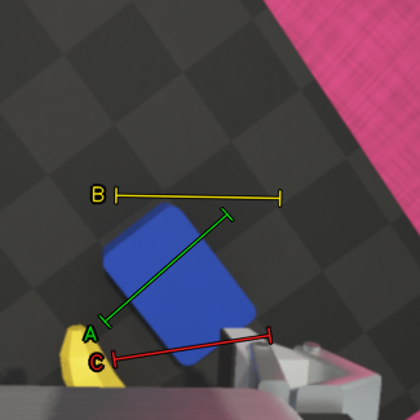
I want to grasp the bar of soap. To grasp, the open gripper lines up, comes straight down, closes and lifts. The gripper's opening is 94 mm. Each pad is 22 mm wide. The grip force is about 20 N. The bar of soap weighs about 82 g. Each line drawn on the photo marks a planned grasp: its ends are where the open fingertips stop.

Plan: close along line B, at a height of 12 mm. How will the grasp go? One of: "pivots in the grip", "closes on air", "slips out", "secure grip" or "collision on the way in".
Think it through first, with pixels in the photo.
Open fingertips: (116, 195) and (280, 198)
Way in: clear.
The fingers overlap it by 12 mm from their tips.
They meet a corner or a slope.
That's too steep for friction to hold.
Answer: slips out
